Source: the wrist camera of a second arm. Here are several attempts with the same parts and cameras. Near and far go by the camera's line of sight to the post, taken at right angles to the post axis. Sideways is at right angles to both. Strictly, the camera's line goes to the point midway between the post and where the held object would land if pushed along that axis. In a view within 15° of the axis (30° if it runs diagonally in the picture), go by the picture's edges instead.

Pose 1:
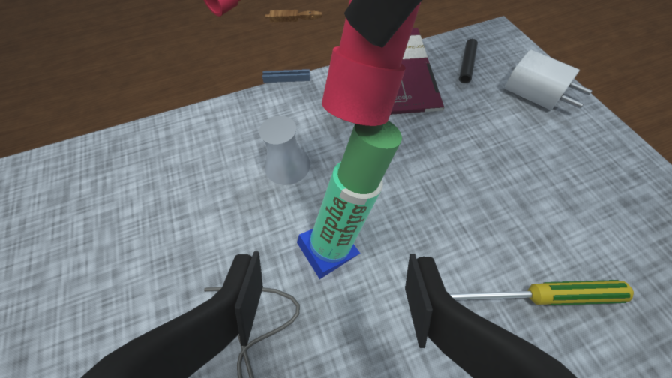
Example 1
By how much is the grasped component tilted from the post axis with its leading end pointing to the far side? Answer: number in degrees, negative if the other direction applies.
-14

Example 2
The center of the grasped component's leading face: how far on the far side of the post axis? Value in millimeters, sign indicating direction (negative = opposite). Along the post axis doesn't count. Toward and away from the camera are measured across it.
1
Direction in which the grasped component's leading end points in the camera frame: [-0.22, 0.82, 0.53]

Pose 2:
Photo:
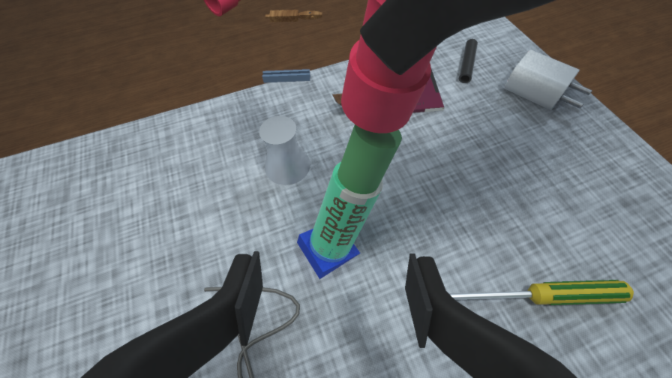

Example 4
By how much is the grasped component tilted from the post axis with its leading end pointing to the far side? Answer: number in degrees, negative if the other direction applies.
15

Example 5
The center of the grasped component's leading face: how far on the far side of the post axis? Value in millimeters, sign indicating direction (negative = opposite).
0
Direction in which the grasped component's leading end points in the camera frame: [-0.12, 0.47, 0.87]

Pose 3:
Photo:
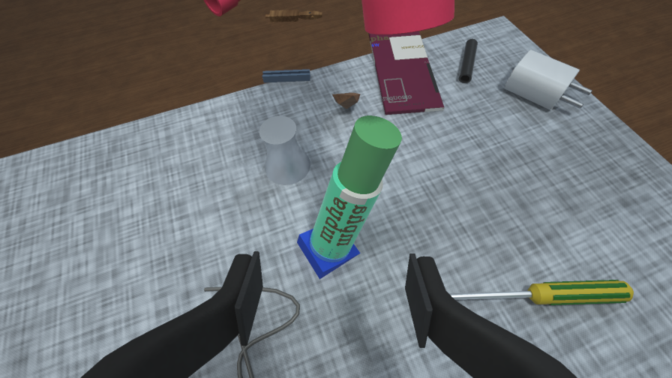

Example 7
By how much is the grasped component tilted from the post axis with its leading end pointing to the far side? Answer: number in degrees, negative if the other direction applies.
-6

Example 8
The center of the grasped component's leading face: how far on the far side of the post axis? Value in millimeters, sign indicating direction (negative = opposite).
0
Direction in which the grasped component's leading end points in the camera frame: [0.17, 0.81, 0.56]

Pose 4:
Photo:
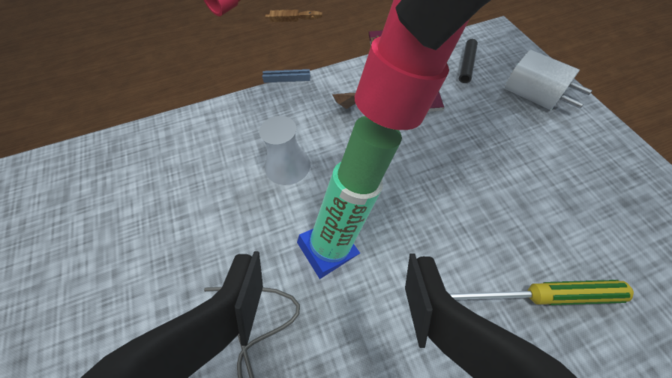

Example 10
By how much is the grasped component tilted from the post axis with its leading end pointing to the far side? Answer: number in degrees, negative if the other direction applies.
0

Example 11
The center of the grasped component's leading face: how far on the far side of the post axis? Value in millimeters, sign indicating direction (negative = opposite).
0
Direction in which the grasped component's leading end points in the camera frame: [-0.24, 0.65, 0.72]

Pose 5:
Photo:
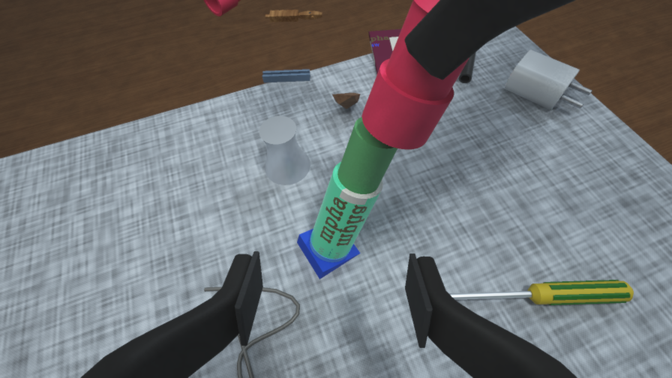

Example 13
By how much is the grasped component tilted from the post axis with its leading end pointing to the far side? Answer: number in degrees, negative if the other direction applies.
1
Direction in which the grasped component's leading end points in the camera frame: [-0.25, 0.64, 0.73]
